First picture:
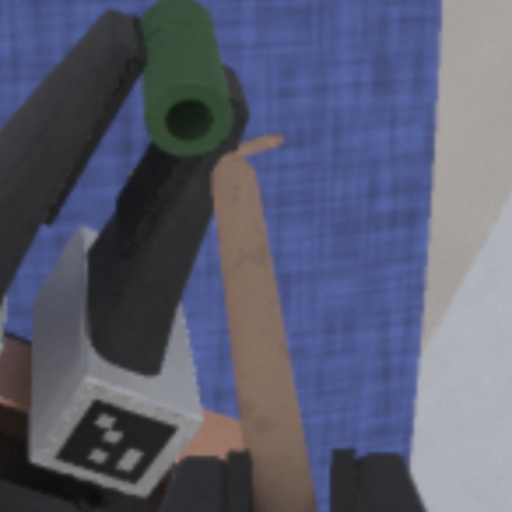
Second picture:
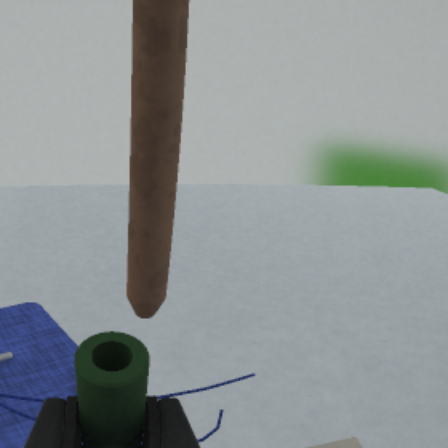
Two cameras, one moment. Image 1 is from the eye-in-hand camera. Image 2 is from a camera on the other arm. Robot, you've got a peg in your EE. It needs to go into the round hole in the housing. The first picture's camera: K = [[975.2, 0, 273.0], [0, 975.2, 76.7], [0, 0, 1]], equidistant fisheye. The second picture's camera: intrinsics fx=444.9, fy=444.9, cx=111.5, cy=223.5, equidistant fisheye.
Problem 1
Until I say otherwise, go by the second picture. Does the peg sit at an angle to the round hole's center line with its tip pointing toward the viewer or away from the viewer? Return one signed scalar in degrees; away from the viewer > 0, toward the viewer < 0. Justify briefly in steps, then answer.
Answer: If it were straight, the peg would be seen about 48° from end-on
It's seen about 45° from end-on
Its rear end leans 48 - 45 = 3° toward the viewer, so its tip points away from the viewer
Answer: 3
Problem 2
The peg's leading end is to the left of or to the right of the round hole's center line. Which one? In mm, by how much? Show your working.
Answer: Tip at [145, 311], round hole at [111, 355]
Gap along the axis ≈ 6.8 mm
Pushed straight in, it lands at [142, 350]
Its miss has a component of 30.3 px to the right
Scale that way ≈ 7.97 px/mm
Offset = 30.3 / 7.97 = 3.8 mm
Answer: Right, 3.8 mm
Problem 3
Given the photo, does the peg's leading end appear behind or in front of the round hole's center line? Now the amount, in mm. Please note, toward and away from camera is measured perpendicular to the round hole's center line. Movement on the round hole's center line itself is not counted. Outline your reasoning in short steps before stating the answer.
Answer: The second picture: tip at [145, 311], round hole at [111, 355]
The first picture: tip at [231, 162], round hole at [189, 120]
Let g be the gap along the axis, d the offset away from the second picture's camera, and s the offset to the right in the second picture
s ≈ 3.8 mm
In the second picture it looks 5.2 mm out along the axis: 0.66 g + 0.75 d - 0.04 s = 5.2
In the first picture it looks 4.8 mm out along the axis: 0.5 g - 0.66 d + 0.56 s = 4.8
Solving: g = 6.8 mm, d = 1.1 mm
Answer: Behind, 1.1 mm
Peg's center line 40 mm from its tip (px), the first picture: [280, 487]
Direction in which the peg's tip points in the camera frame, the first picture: [-0.12, -0.50, 0.86]
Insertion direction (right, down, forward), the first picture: [-0.15, -0.46, 0.88]
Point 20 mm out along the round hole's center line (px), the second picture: [111, 217]
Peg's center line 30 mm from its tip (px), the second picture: [159, 44]
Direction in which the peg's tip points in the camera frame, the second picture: [0.00, 0.83, 0.56]
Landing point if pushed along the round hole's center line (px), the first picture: [224, 128]
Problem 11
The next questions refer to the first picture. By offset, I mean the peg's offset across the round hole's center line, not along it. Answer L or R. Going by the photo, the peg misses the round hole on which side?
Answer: R
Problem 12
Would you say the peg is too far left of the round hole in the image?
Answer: No
